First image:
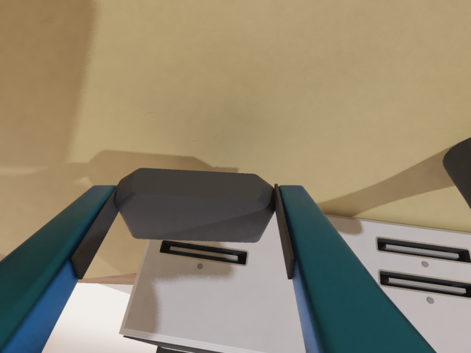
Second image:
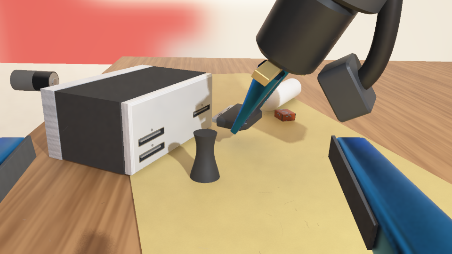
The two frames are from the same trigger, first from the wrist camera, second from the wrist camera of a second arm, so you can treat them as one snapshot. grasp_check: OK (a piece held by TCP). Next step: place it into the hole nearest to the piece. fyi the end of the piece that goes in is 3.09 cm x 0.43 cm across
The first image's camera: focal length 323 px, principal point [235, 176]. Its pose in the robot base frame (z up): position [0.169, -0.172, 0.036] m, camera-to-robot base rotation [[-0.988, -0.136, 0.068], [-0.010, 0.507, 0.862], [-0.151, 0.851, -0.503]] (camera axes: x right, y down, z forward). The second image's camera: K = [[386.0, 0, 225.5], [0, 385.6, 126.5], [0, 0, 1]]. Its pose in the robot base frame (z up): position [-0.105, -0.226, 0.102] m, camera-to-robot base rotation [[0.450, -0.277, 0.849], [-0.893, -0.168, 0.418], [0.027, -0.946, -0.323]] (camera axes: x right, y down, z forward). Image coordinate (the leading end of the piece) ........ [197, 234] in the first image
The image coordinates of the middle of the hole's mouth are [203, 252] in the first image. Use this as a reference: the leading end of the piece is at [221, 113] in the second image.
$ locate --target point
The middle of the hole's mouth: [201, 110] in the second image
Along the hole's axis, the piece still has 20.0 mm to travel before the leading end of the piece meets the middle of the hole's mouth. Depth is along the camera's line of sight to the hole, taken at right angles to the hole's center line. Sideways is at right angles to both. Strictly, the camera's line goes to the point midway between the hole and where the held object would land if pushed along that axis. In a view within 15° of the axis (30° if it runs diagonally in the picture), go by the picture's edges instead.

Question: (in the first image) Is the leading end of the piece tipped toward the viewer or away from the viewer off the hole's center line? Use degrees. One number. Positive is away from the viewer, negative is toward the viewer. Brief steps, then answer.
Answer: Leading end at [197, 234]
30 mm back along its center line: [198, 189]
If it were straight, that would be at [180, 186]
The difference has a component of 7.7 px toward the viewer
At about 3.86 px/mm, that's 7.7 / 3.86 = 2.0 mm
Its back end leans asin(2.0 / 30) = 4° that way, so its leading end points away from the viewer
So: 4

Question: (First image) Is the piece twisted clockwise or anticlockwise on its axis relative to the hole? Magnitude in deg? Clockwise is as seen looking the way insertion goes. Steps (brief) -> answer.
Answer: Across its leading end, its midline runs from [145, 232] to [247, 236]
Matched to the hole, that would run from [147, 225] to [247, 243]
So it's rolled about 9° anticlockwise
So: 9° anticlockwise

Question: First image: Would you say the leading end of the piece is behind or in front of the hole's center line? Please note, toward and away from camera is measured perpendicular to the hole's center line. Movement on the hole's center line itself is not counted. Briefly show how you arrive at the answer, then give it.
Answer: The first image: leading end at [197, 234], hole at [203, 252]
The second image: leading end at [221, 113], hole at [201, 110]
Let g be the gap along the axis, d the offset away from the first image's camera, and s the offset to the right in the first image
s ≈ 0.1 mm
In the first image it looks 5.5 mm out along the axis: 0.32 g + 0.95 d = 5.5
In the second image it looks 17.5 mm out along the axis: 0.89 g + 0.34 d - 0.3 s = 17.5
Solving: g = 20.1 mm, d = -1.0 mm
So: In front

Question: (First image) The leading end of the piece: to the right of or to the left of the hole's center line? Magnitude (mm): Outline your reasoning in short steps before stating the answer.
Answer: Leading end at [197, 234], hole at [203, 252]
Gap along the axis ≈ 20.0 mm
Pushed straight in, it lands at [204, 254]
Its miss has a component of 0.4 px to the right
Scale that way ≈ 2.84 px/mm
Offset = 0.4 / 2.84 = 0.1 mm
So: 0.1 mm right

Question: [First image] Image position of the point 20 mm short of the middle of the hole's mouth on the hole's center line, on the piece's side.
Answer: [196, 231]

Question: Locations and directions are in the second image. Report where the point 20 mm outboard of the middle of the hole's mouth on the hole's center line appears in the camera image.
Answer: [221, 113]

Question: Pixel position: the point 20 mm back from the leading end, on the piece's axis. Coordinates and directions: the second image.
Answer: [241, 117]

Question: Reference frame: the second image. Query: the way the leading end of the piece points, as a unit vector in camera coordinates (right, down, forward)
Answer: [-0.84, -0.19, 0.50]

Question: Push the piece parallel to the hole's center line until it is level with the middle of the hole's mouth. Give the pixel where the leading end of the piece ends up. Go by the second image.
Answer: [201, 109]
